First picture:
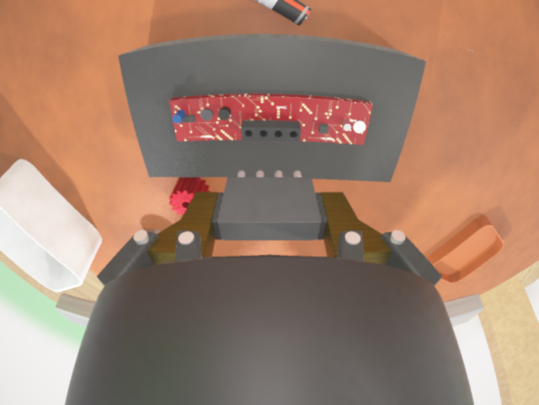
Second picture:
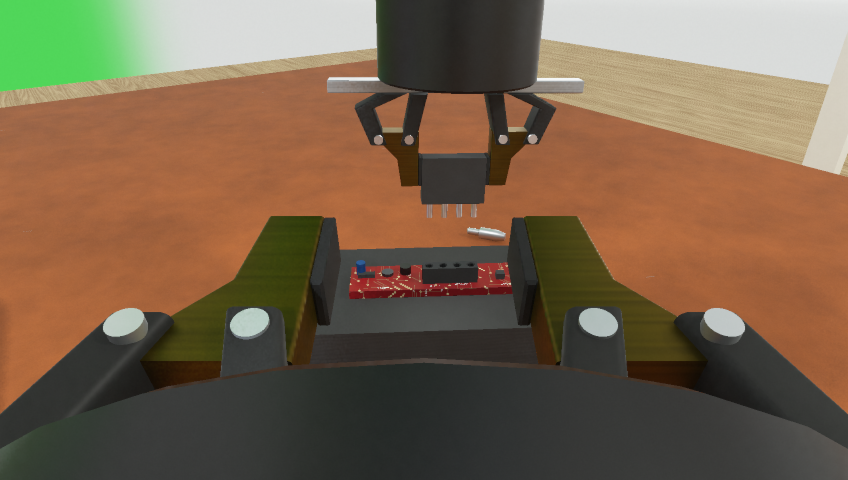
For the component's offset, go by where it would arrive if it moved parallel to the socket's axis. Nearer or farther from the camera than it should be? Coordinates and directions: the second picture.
nearer
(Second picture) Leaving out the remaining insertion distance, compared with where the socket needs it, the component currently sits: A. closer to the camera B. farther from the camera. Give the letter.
A
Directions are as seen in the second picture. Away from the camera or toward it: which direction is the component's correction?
Away from the camera.
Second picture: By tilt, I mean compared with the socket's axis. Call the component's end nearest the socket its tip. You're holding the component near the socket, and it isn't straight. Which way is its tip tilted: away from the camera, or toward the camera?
toward
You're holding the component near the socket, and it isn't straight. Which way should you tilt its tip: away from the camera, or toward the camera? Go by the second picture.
away
